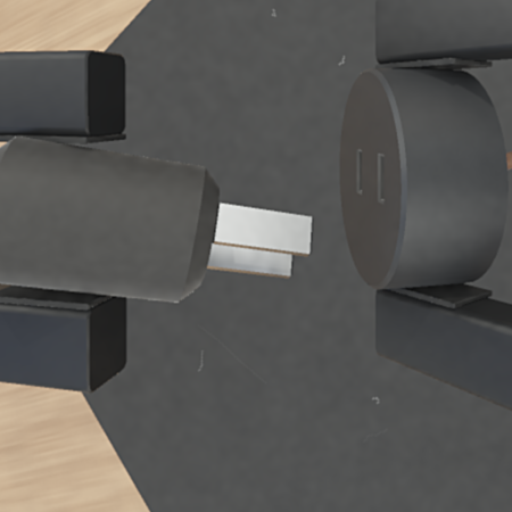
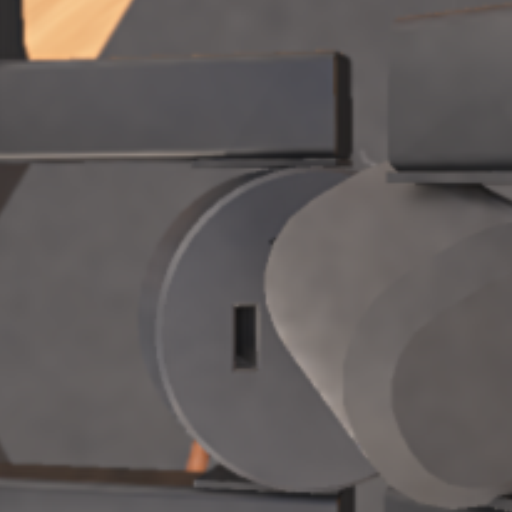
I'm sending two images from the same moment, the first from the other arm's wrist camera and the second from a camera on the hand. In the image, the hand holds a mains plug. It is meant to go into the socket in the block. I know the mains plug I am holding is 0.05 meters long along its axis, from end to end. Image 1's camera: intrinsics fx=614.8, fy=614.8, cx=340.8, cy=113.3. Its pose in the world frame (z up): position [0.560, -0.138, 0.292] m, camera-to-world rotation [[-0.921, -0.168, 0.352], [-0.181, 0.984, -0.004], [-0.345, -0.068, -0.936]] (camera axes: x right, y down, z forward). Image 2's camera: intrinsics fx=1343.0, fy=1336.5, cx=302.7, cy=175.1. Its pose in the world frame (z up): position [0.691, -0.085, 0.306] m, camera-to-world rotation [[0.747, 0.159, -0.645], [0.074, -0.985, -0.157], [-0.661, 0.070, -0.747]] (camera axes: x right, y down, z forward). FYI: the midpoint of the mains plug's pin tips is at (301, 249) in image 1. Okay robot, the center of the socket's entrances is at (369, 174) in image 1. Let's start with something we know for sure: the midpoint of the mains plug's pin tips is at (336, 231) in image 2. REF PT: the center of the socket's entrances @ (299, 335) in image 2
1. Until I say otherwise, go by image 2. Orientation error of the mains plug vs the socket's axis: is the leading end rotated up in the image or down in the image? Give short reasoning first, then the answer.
Leading end at (336, 231)
30 mm back along its center line: (422, 306)
If it were straight, that would be at (425, 243)
The difference has a component of 63.1 px down in the image
At about 11.28 px/mm, that's 63.1 / 11.28 = 5.6 mm
Its back end leans asin(5.6 / 30) = 11° that way, so its leading end points up in the image
Answer: Up
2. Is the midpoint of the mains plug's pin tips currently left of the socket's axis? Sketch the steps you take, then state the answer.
Leading end at (336, 231), socket at (299, 335)
Gap along the axis ≈ 11.8 mm
Pushed straight in, it lands at (310, 228)
Its miss has a component of 10.7 px right
Scale that way ≈ 8.22 px/mm
Offset = 10.7 / 8.22 = 1.3 mm
Answer: No
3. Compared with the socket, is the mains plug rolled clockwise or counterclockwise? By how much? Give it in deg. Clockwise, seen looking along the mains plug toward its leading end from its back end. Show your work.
Across its leading end, its midline runs from (280, 264) to (391, 199)
Matched to the socket, that would run from (273, 232) to (397, 230)
So it's rolled about 30° counterclockwise
Answer: Counterclockwise, 30°
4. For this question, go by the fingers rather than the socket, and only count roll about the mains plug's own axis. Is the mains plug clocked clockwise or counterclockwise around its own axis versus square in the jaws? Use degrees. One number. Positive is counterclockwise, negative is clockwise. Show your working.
Across its leading end, its midline runs from (280, 264) to (391, 199)
Square in the fingers, that would run from (273, 231) to (397, 232)
So it's rolled about 31° counterclockwise
Answer: 31
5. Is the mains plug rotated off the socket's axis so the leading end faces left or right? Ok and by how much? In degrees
0°
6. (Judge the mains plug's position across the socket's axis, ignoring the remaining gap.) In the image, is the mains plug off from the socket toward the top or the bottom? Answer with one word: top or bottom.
top
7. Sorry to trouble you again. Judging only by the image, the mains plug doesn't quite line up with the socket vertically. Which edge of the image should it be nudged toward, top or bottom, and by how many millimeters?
Bottom, 12.7 mm
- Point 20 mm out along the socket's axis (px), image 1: (254, 177)
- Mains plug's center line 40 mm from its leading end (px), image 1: (54, 215)
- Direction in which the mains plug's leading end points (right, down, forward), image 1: [0.95, 0.19, 0.25]
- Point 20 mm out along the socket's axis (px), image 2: (344, 356)
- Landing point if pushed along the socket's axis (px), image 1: (367, 245)
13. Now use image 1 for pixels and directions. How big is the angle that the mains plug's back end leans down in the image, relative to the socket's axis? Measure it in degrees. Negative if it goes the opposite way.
-11
